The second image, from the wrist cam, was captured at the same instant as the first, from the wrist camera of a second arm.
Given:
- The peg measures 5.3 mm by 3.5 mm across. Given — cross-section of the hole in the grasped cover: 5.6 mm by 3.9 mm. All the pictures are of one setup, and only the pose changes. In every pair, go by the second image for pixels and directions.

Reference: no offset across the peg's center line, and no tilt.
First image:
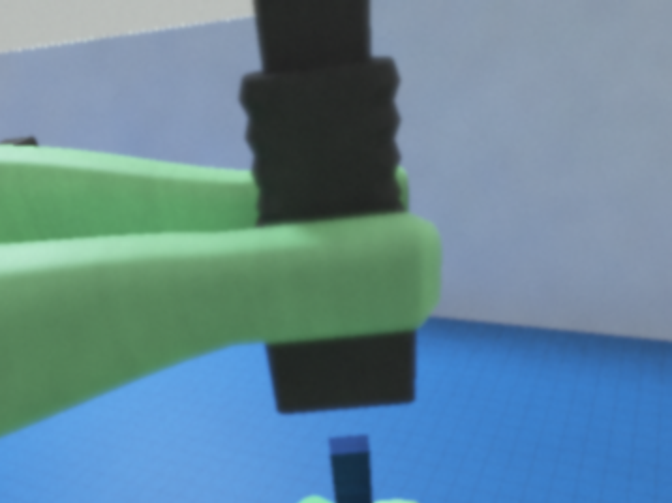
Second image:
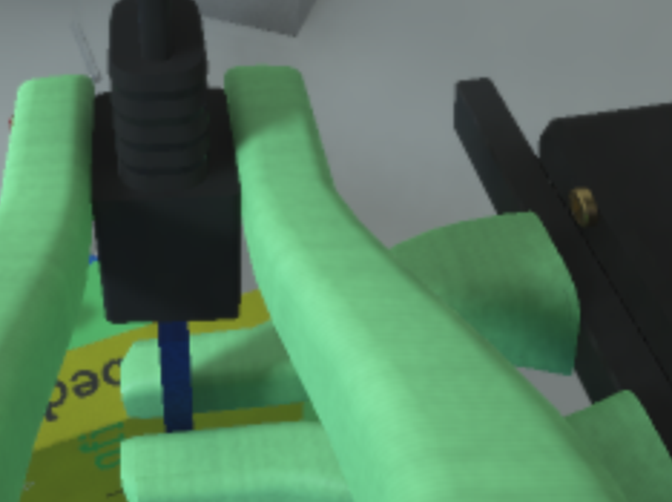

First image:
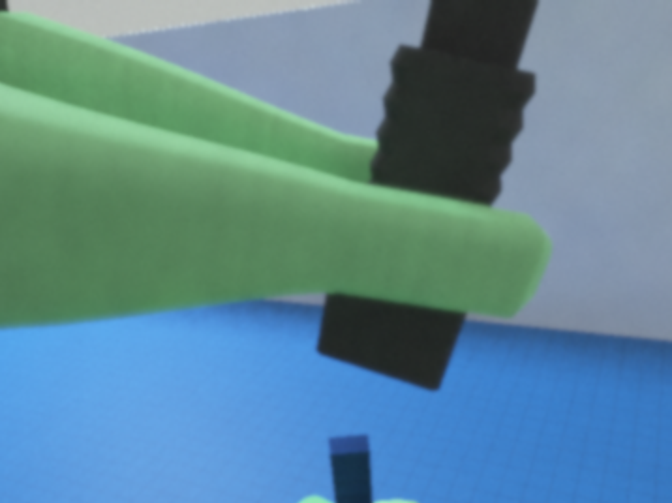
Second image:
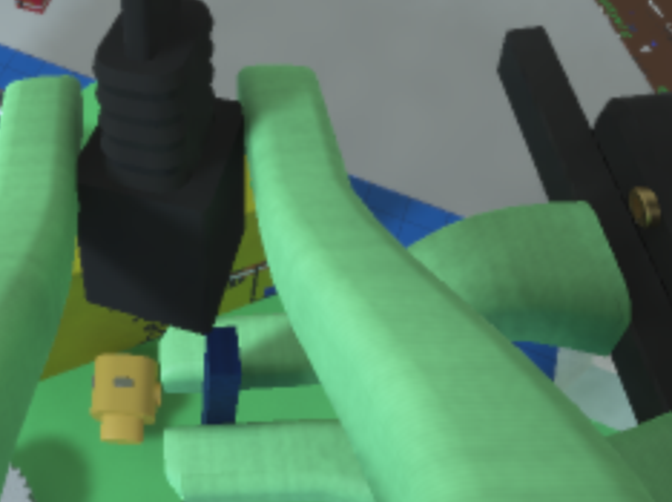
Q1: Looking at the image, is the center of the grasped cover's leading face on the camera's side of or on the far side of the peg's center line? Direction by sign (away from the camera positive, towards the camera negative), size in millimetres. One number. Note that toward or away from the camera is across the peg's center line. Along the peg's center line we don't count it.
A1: 5.3

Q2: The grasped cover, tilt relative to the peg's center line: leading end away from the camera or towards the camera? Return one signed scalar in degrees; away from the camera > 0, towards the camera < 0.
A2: -15.1

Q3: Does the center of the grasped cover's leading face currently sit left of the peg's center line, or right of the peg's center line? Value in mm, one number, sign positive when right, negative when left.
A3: -6.3

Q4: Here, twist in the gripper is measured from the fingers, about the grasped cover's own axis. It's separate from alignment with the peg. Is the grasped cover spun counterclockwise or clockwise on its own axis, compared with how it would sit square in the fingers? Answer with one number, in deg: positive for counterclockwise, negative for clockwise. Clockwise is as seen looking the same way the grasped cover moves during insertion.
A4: -20.5

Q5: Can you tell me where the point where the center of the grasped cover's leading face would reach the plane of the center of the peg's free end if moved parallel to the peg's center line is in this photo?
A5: (169, 299)
